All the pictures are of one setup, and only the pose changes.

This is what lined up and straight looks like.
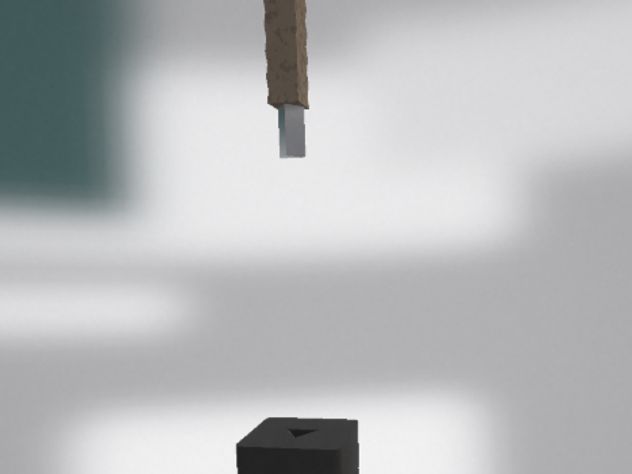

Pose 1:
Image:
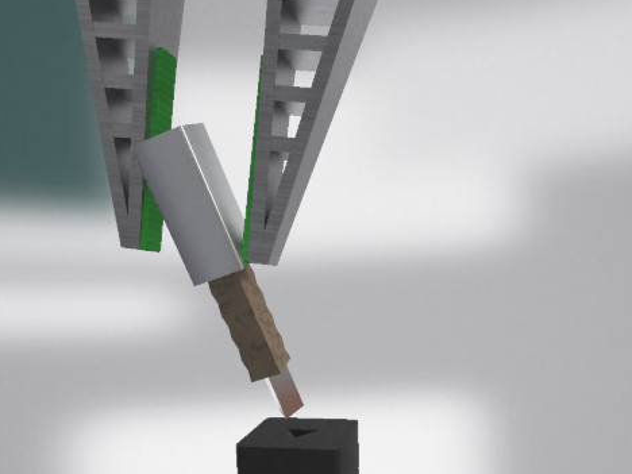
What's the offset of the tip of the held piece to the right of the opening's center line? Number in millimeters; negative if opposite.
-1.8

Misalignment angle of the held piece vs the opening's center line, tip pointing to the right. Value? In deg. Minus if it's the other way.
20

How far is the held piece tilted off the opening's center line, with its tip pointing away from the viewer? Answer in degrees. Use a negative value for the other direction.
6

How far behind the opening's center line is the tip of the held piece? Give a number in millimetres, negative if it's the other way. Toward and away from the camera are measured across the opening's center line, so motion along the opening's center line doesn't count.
-6.5

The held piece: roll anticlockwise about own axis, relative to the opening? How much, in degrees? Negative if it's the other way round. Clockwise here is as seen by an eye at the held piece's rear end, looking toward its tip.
0
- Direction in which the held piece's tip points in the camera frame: [0.35, 0.89, 0.29]

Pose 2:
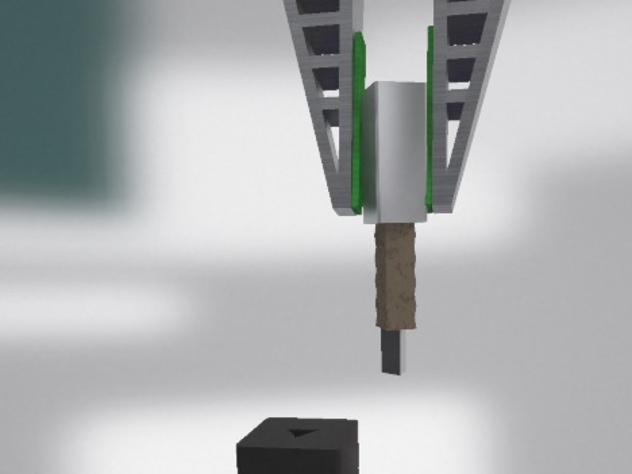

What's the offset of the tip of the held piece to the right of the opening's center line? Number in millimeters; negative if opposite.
19.1

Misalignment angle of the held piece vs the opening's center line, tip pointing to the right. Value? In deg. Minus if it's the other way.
0

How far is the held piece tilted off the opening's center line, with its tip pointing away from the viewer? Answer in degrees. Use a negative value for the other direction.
0

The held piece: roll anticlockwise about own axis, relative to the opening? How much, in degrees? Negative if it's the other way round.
24
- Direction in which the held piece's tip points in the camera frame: [0.02, 0.99, 0.17]

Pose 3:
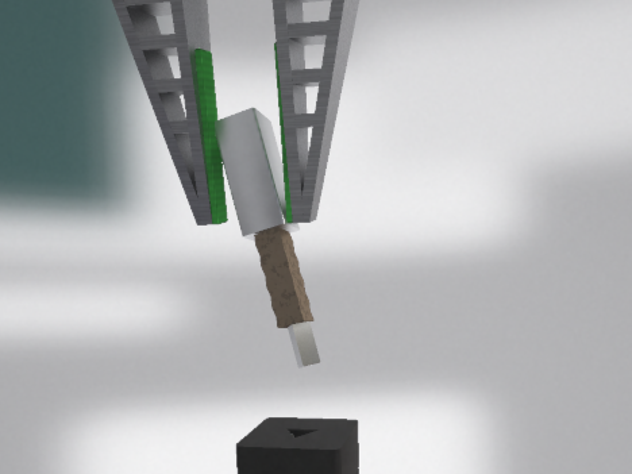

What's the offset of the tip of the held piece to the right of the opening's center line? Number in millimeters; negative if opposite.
1.9

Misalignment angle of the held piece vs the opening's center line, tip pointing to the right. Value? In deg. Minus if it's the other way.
13

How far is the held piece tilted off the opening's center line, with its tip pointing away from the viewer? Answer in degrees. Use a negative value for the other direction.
-11

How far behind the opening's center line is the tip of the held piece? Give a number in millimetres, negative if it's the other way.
9.2

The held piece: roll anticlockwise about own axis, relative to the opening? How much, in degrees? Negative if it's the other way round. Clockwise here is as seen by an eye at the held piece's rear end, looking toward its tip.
-2
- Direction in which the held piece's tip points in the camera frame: [0.26, 0.97, -0.01]

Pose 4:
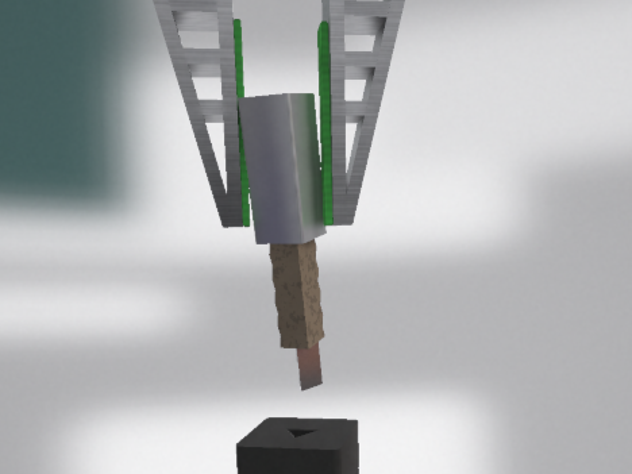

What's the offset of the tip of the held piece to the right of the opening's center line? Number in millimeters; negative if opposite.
1.8

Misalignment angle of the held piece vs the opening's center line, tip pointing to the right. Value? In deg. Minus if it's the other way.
4

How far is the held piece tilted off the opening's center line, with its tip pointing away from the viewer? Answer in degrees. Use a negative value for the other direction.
9

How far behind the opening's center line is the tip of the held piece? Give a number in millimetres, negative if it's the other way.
-1.1

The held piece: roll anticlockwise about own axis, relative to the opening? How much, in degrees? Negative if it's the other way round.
-11
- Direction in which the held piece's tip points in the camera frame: [0.08, 0.94, 0.32]

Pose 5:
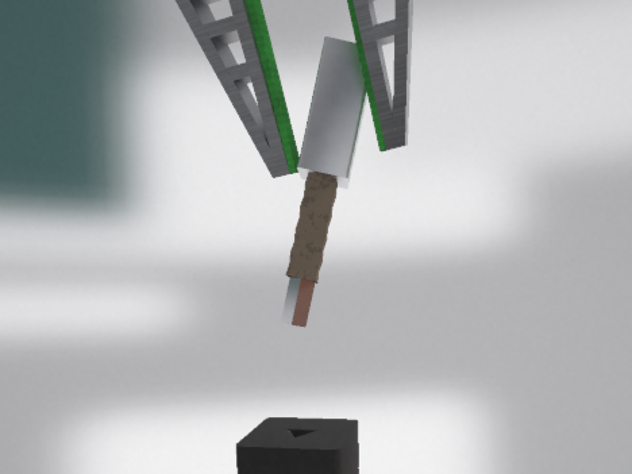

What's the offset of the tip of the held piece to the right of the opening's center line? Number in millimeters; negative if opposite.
-0.8

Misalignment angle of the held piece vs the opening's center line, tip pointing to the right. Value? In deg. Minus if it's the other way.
-14

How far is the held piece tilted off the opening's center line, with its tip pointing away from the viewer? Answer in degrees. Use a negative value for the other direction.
-6

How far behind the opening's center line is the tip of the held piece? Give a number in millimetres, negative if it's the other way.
1.1

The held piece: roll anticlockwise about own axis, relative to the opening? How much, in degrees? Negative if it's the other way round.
10
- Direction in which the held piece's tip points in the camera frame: [-0.21, 0.98, 0.05]

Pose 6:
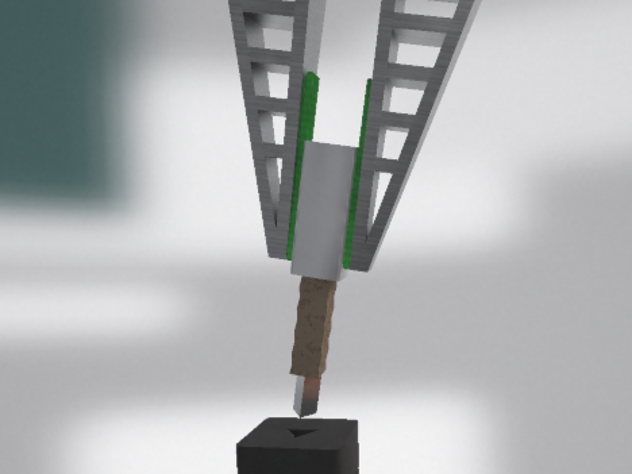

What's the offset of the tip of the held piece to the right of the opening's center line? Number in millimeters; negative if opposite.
0.7

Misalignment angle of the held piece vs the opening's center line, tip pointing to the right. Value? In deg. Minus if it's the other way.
-8

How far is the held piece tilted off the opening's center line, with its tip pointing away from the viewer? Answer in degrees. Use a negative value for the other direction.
5

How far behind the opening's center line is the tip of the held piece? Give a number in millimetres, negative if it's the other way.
4.8

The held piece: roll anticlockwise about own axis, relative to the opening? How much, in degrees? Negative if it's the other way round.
1
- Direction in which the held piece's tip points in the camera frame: [-0.13, 0.96, 0.24]

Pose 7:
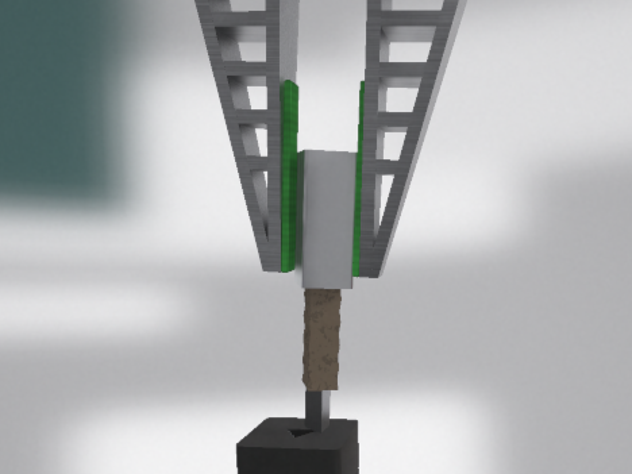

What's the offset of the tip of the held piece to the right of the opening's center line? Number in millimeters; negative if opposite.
3.6

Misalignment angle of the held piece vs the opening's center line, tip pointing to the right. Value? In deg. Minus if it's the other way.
-3

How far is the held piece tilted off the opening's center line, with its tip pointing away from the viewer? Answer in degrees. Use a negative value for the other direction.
3

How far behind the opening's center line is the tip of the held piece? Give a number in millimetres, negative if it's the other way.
0.6

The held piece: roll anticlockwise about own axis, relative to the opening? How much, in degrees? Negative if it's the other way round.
23
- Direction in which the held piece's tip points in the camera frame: [-0.04, 0.97, 0.22]
